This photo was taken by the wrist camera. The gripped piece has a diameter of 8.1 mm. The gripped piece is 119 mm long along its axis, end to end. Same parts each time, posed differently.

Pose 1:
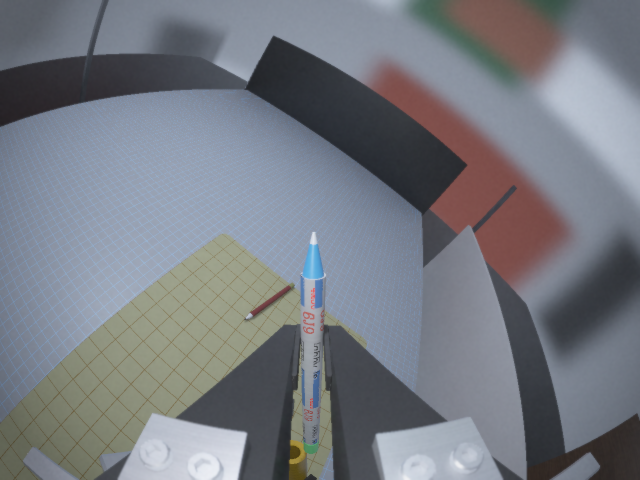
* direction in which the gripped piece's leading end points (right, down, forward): [-0.03, 0.96, 0.27]

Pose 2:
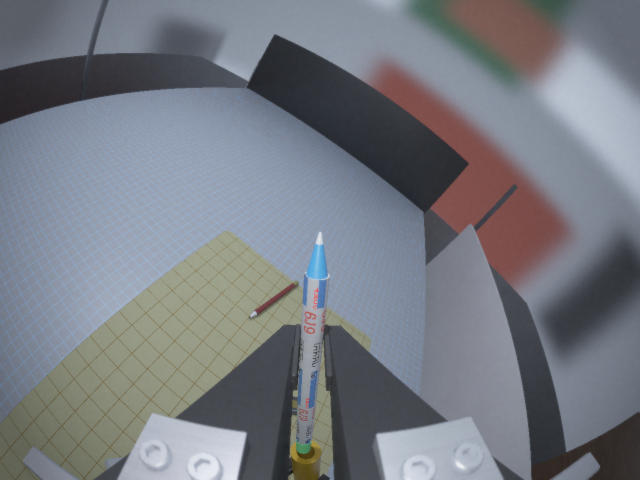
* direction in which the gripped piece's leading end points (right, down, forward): [-0.08, 0.96, 0.27]

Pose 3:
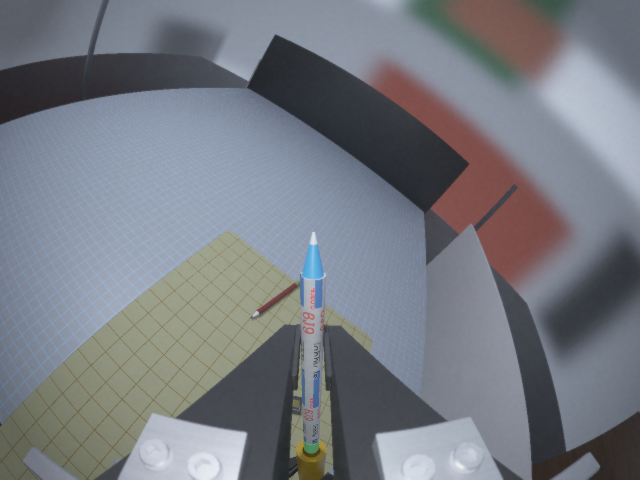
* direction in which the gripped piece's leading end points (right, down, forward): [-0.02, 0.96, 0.27]

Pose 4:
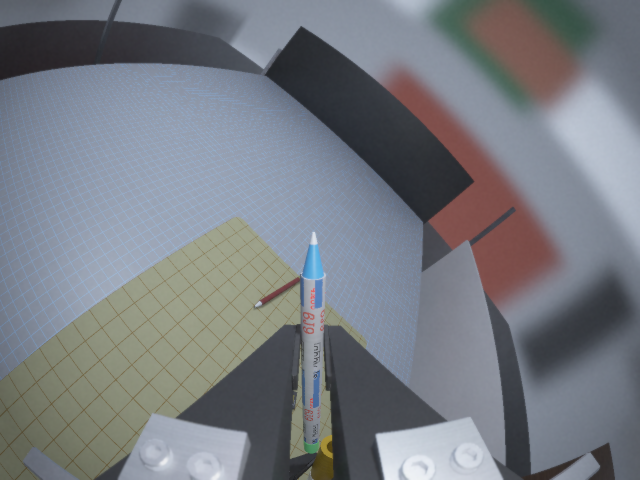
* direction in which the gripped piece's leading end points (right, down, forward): [-0.02, 0.96, 0.27]

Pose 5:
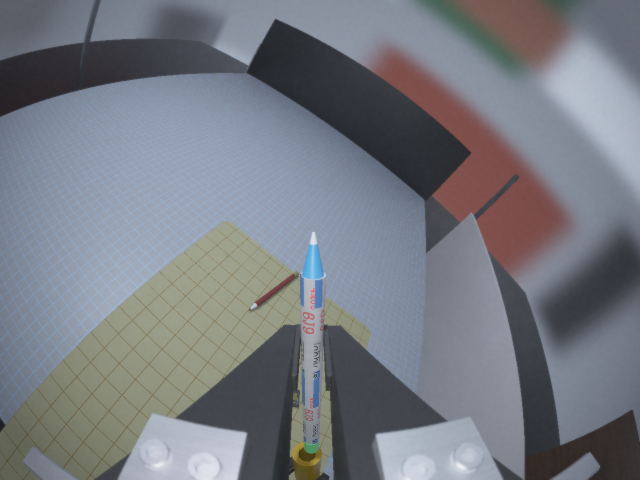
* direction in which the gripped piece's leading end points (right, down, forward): [-0.02, 0.96, 0.27]

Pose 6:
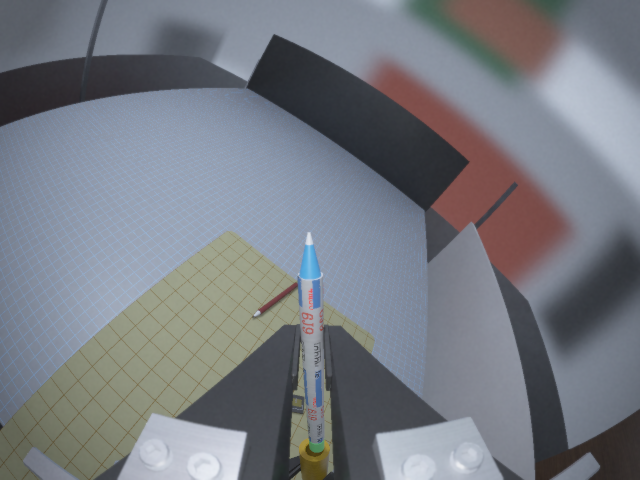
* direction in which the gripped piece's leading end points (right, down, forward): [0.01, 0.96, 0.28]

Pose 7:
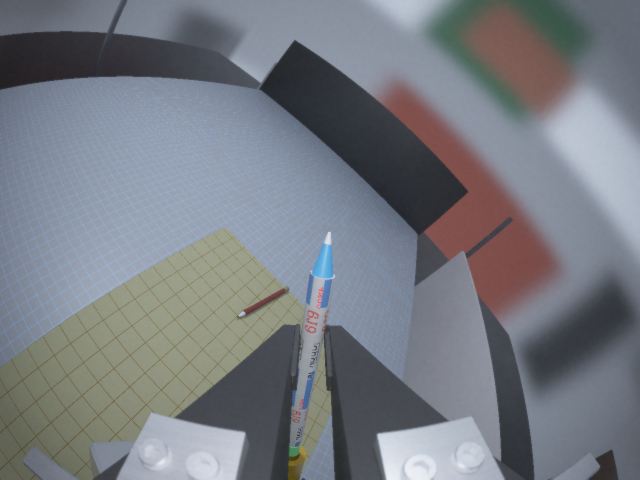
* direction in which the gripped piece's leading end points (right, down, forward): [-0.15, 0.96, 0.23]

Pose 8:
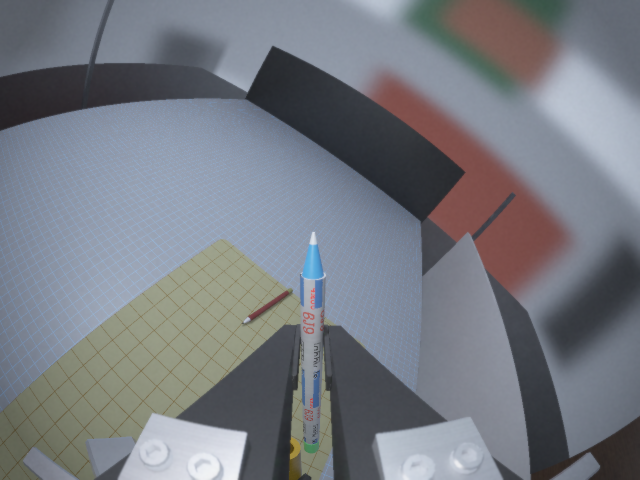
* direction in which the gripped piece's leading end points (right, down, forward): [-0.02, 0.96, 0.27]
